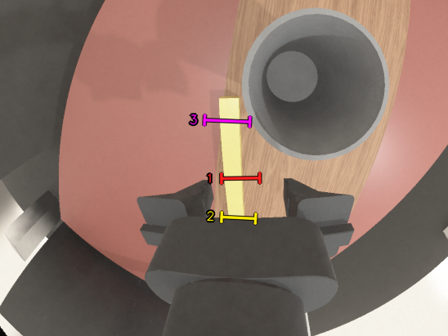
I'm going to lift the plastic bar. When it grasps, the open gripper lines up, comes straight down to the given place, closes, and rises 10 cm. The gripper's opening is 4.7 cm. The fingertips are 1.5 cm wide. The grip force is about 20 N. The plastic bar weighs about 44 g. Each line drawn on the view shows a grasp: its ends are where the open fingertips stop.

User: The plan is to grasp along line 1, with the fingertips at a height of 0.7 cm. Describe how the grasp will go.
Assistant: It's held firmly, and lifts cleanly.
